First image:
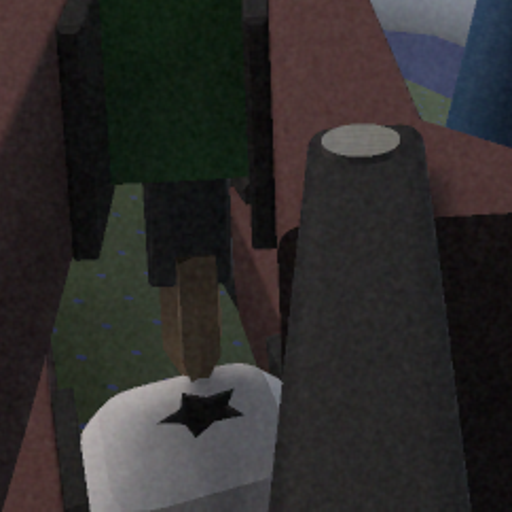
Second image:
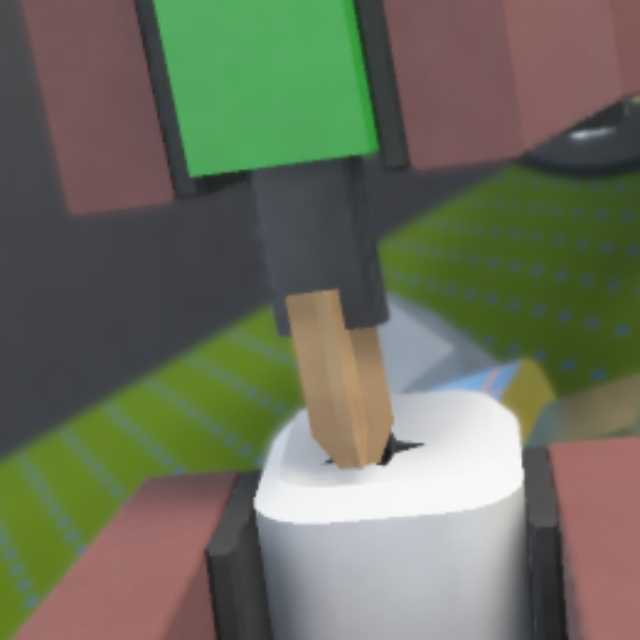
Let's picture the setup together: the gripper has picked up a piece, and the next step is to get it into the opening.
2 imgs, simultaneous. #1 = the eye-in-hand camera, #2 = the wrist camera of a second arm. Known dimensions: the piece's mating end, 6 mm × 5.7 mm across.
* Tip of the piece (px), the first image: [196, 373]
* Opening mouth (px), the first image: [202, 411]
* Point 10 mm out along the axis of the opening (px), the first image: [187, 313]
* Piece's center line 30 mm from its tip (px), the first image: [180, 86]
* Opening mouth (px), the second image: [370, 449]
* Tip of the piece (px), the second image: [360, 464]
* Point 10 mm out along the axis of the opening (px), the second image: [357, 325]
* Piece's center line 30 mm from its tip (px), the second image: [283, 54]
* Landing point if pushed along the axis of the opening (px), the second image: [361, 474]
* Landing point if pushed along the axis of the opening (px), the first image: [198, 381]
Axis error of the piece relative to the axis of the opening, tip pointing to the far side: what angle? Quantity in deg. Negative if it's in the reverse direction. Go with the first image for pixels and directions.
4.1
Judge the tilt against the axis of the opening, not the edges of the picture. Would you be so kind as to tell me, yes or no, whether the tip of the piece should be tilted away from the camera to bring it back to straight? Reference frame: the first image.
No
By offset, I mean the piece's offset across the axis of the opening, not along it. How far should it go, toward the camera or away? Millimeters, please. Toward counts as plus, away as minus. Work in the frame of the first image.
+5.5 mm
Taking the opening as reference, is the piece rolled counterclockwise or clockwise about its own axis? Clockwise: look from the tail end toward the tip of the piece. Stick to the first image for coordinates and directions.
Clockwise
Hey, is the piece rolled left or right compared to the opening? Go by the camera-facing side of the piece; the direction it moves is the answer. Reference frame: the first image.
Left
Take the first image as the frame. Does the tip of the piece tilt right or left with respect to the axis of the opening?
Left
